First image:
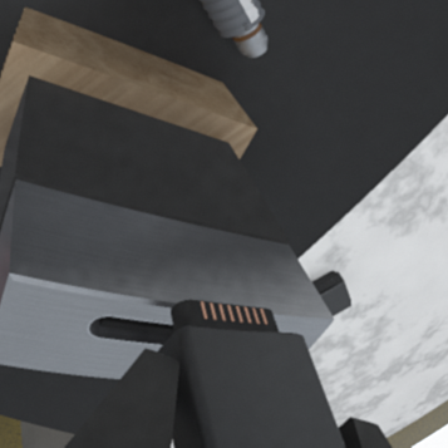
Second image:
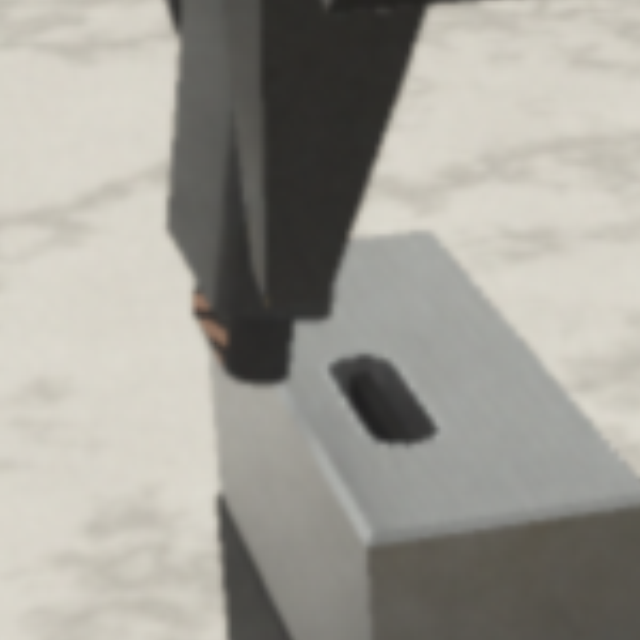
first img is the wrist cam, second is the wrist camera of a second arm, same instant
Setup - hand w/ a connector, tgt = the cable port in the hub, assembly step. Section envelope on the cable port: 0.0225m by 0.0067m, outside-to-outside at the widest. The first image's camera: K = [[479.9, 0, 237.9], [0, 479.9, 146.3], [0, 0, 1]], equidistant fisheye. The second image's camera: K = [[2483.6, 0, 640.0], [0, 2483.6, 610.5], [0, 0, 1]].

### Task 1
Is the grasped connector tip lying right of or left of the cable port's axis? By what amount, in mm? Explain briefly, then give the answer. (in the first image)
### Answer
Leading end at [223, 312], cable port at [144, 332]
Gap along the axis ≈ 2.6 mm
Pushed straight in, it lands at [219, 302]
Its miss has a component of 80.7 px right
Scale that way ≈ 5.16 px/mm
Offset = 80.7 / 5.16 = 15.6 mm
Final answer: Right, 15.6 mm
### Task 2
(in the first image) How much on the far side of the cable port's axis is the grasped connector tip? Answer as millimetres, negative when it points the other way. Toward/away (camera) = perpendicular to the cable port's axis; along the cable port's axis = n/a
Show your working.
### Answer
The first image: leading end at [223, 312], cable port at [144, 332]
The second image: leading end at [239, 344], cable port at [381, 398]
Let g be the gap along the axis, d the offset away from the first image's camera, and s the offset to the right in the first image
s ≈ 15.6 mm
In the first image it looks -0.2 mm out along the axis: 0.8 g + 0.6 d - 0.06 s = -0.2
In the second image it looks -13.3 mm across the axis (right is positive): 0.65 d - 0.76 s = -13.3
Solving: g = 2.6 mm, d = -2.2 mm
Final answer: -2.2
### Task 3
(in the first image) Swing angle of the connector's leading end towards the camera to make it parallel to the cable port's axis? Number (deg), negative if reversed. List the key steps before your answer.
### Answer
If it were straight, the connector would be seen about 54° from end-on
It's seen about 61° from end-on
Its back end leans 61 - 54 = 7° farther from the camera, so its leading end points closer to the camera
Final answer: -7
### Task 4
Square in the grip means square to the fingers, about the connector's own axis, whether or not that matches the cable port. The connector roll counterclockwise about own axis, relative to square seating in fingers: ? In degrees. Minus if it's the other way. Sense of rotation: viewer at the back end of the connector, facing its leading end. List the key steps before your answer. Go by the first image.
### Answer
Across its leading end, its midline runs from [172, 306] to [268, 316]
Square in the fingers, that would run from [170, 308] to [270, 315]
So it's rolled about 4° clockwise
Final answer: -4
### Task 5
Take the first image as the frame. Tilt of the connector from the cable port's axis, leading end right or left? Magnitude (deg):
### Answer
Right, 5°
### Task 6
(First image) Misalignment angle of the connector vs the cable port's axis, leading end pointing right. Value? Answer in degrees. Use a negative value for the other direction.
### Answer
5
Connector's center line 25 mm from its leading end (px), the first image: [258, 435]
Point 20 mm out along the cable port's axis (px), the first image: [168, 421]
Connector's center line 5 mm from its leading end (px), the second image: [243, 295]
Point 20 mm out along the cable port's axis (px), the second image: [371, 195]
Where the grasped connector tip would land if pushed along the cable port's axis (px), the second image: [241, 369]
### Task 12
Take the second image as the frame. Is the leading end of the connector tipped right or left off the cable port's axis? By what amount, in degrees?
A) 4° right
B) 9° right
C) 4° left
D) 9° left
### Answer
D
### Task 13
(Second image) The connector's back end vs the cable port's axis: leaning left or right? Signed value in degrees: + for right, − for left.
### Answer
9
